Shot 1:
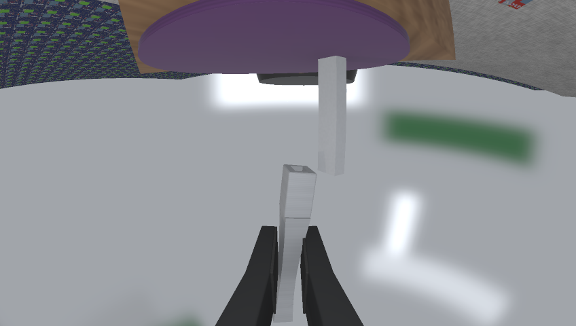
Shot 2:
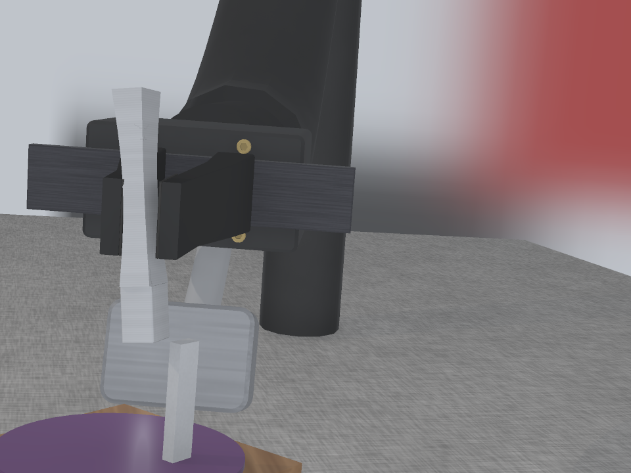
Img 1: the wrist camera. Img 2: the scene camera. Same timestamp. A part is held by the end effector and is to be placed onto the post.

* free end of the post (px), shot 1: (330, 171)
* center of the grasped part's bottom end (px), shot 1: (299, 168)
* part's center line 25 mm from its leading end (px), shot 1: (290, 235)
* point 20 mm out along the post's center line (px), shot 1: (327, 228)
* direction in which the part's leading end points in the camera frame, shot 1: [0.11, -0.98, -0.17]
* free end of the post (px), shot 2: (184, 341)
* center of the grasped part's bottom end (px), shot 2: (146, 340)
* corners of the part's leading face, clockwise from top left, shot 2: (121, 343), (139, 337), (170, 337), (153, 343)
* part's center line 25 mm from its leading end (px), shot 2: (142, 246)
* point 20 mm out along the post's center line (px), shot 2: (189, 269)
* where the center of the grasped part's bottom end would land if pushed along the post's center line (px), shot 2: (146, 344)
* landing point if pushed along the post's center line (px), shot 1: (299, 165)
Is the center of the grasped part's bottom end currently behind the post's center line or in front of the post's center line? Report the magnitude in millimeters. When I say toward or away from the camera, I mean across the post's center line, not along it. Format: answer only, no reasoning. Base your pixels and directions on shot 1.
6.6 mm behind
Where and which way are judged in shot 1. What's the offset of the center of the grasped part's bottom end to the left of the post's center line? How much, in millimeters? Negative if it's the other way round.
+9.9
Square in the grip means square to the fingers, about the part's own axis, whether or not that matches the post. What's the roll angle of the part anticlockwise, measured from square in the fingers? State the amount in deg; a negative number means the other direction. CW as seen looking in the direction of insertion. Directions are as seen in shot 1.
-11
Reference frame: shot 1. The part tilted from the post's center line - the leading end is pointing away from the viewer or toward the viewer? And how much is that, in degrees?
6° away
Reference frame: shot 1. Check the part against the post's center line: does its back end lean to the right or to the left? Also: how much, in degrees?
6° left
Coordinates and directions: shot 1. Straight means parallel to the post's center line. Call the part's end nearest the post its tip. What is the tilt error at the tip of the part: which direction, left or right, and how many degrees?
Right, 6°
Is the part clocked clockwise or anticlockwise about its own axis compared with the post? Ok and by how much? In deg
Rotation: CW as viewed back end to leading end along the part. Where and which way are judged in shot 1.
24° anticlockwise
